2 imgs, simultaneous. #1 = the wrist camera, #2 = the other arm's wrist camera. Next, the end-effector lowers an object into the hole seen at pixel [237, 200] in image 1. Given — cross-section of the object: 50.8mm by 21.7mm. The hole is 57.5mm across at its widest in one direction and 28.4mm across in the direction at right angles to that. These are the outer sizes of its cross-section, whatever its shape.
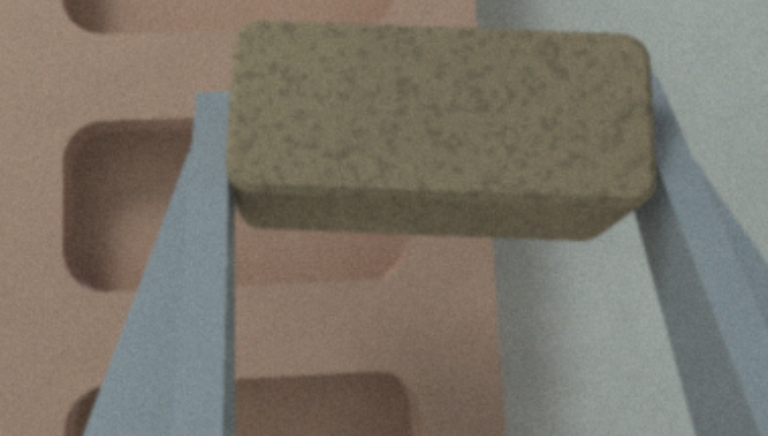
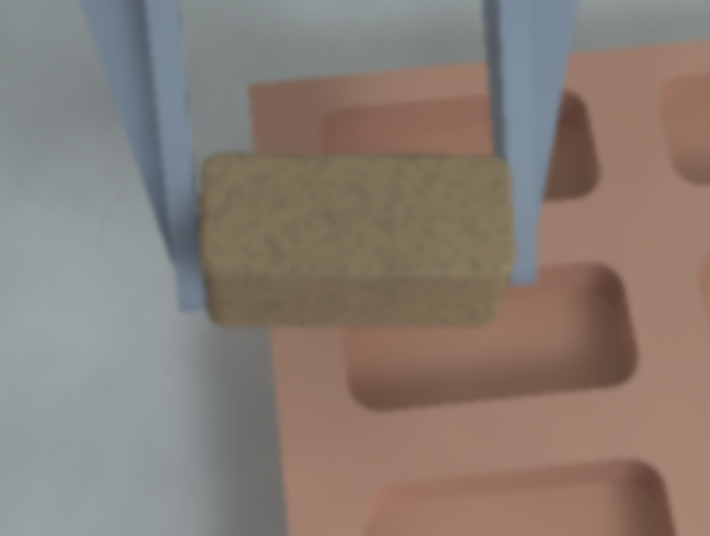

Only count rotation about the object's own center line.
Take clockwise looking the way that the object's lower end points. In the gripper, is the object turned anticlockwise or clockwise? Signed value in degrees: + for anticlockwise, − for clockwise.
-5
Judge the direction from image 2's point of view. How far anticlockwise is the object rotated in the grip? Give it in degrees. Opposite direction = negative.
-5
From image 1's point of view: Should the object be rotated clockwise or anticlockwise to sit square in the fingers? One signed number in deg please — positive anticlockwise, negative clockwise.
5
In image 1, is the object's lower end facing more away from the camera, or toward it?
away
